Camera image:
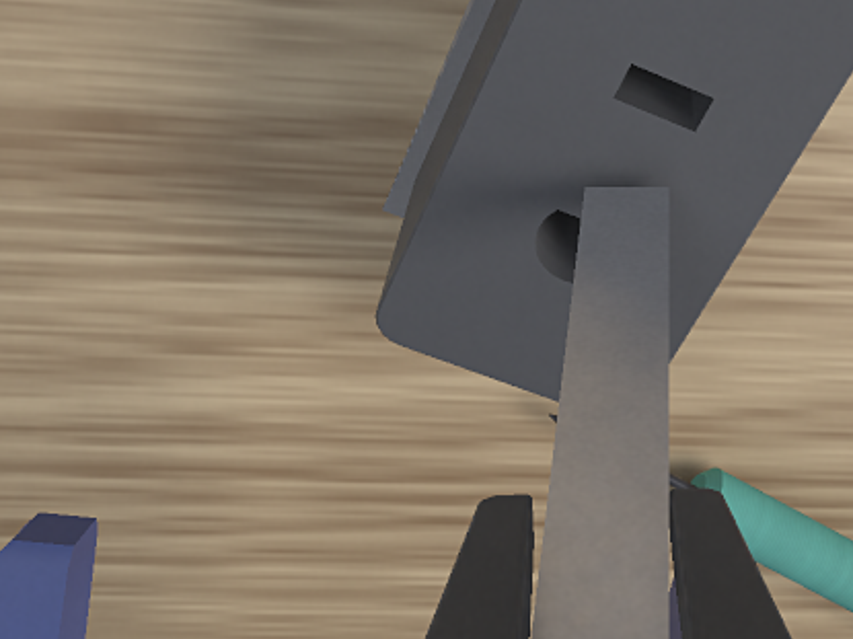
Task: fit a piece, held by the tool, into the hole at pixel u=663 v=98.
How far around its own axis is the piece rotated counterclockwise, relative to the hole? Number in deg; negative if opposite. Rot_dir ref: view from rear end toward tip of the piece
26

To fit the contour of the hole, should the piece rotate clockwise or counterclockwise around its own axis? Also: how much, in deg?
clockwise, 26 degrees

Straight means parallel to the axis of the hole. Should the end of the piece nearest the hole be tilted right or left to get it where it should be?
left

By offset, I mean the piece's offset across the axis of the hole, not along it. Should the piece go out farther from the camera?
No
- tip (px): (627, 202)
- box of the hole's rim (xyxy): [613, 63, 714, 132]
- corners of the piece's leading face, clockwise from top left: (584, 186), (669, 186), (669, 217), (586, 217)
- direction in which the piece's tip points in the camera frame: [0.06, -0.47, 0.88]
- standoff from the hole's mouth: 2.0 mm
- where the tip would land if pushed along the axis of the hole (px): (627, 193)
